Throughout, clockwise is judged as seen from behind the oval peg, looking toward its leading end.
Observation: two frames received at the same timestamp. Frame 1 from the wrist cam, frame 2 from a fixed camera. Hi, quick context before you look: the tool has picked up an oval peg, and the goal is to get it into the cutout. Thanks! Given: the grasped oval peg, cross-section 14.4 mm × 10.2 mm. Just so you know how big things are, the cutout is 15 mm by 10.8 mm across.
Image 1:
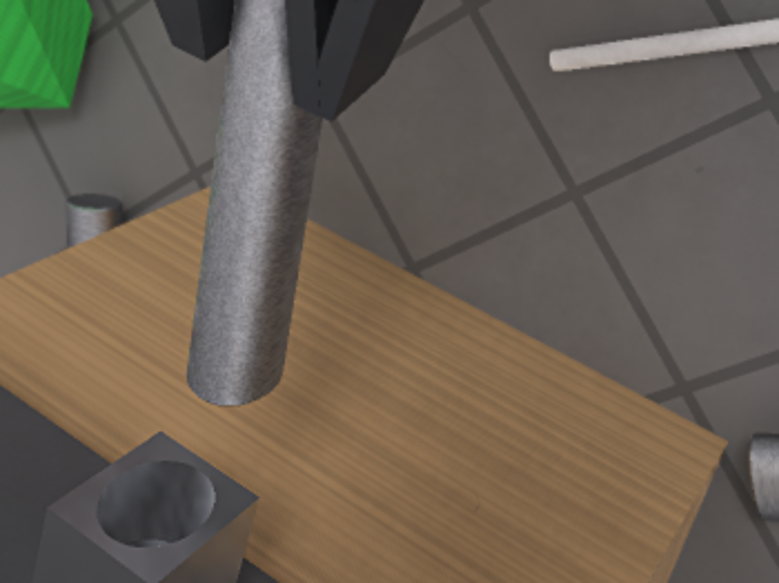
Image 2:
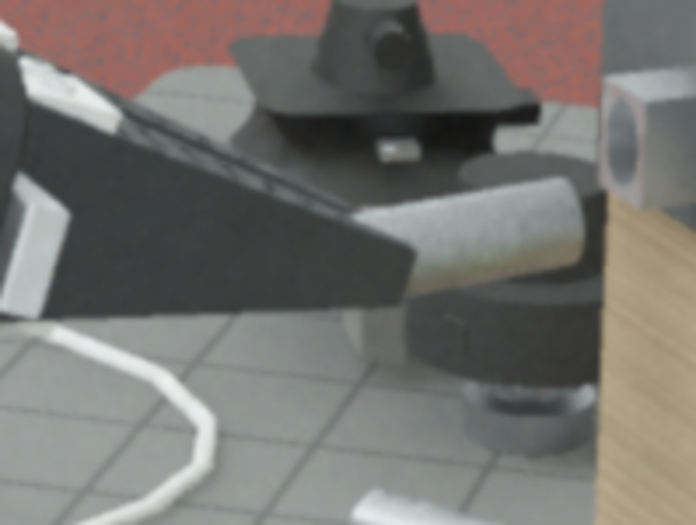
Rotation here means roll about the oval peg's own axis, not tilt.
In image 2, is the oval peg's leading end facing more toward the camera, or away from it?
Away
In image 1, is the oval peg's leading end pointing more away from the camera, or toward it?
Away
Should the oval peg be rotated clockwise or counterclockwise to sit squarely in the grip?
Clockwise
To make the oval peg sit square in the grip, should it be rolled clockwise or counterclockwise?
Clockwise
